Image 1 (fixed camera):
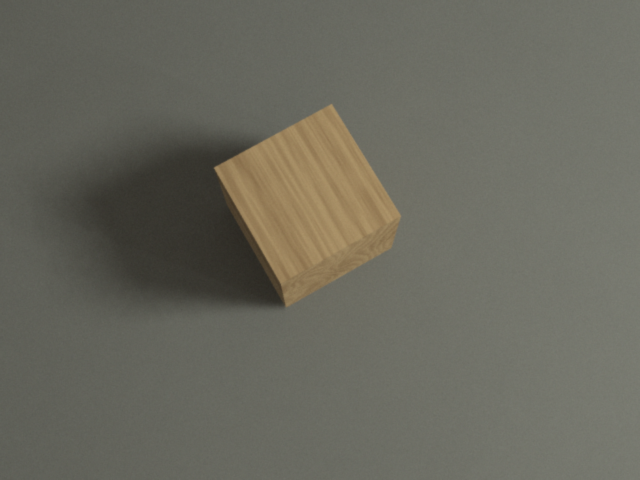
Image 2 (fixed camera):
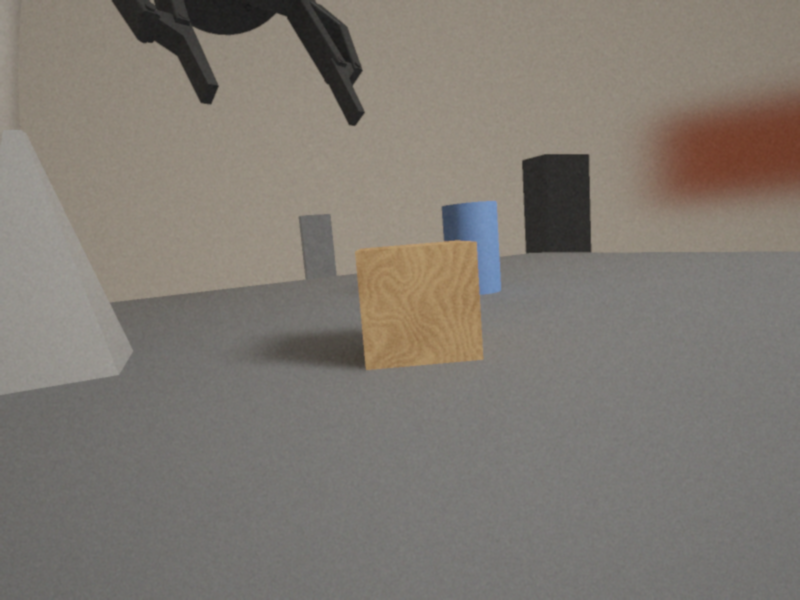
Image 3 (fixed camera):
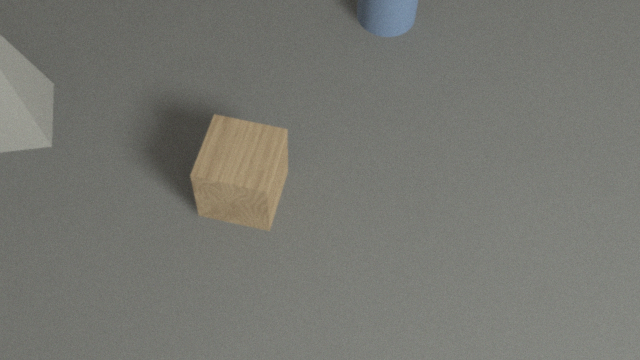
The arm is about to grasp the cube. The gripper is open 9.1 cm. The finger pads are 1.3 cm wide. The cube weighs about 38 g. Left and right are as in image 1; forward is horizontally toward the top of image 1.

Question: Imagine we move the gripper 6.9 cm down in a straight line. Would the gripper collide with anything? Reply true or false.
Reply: false
